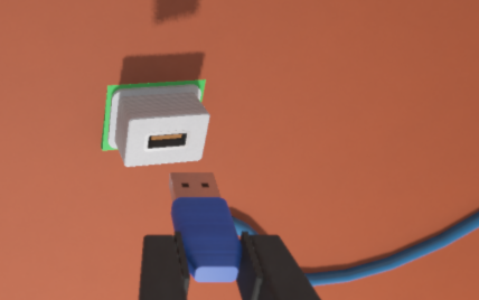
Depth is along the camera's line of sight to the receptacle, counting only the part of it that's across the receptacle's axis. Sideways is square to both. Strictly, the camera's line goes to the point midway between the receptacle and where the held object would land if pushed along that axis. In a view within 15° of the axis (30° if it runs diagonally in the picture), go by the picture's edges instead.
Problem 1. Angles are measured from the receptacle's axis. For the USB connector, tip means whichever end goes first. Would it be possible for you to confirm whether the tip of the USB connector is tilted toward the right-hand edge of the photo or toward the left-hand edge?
It is tilted toward the right-hand edge.
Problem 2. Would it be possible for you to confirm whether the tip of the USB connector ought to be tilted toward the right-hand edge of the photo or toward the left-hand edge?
It ought to be tilted toward the left-hand edge.
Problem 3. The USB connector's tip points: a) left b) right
b
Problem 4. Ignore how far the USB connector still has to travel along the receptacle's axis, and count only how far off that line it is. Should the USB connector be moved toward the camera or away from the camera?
away from the camera
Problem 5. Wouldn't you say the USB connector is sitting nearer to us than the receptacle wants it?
Yes
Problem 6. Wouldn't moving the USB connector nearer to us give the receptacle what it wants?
No
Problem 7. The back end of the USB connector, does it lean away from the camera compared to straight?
No
